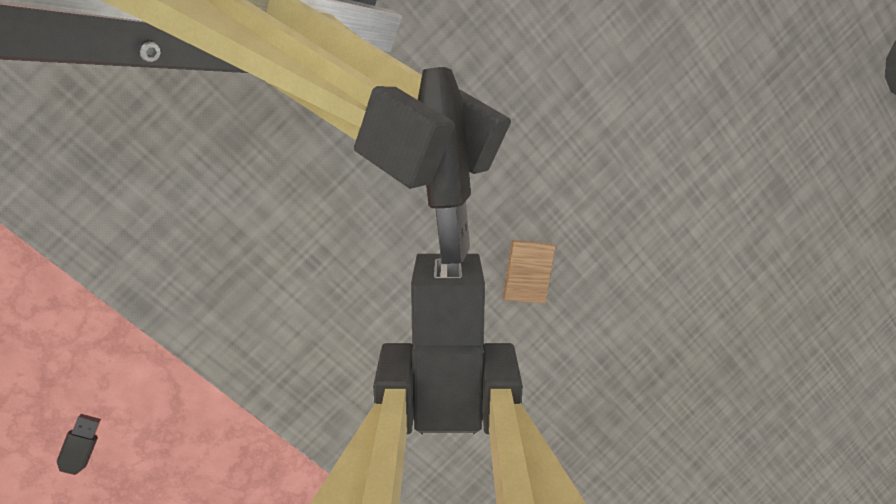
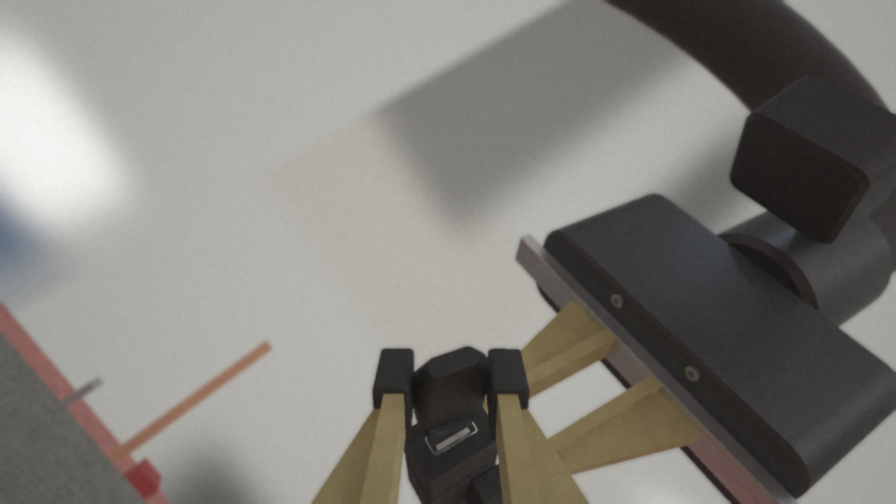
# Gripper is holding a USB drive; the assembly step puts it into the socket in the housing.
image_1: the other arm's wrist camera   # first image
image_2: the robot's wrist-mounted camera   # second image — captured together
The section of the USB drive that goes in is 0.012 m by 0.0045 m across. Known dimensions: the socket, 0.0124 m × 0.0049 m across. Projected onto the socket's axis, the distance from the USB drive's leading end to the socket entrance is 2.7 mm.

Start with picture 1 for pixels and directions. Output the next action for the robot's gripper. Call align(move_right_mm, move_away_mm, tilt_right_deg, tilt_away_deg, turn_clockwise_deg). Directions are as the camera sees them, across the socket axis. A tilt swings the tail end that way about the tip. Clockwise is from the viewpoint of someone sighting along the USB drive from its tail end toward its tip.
align(-1.8, -0.1, 6, -2, -10)
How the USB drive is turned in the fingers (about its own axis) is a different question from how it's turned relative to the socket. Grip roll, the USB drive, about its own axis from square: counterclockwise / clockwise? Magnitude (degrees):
counterclockwise, 21°
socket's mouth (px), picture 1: (447, 267)
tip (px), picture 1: (456, 256)
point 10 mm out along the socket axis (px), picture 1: (447, 223)
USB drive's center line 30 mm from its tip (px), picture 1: (442, 113)
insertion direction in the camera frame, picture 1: [0.00, 0.96, 0.28]
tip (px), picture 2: (447, 424)
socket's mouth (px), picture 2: (451, 434)
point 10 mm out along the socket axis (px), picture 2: (451, 417)
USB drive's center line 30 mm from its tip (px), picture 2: (451, 378)
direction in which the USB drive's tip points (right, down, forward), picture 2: [-0.03, 0.59, 0.81]
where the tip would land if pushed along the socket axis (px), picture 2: (447, 428)
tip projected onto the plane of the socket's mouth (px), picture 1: (456, 267)
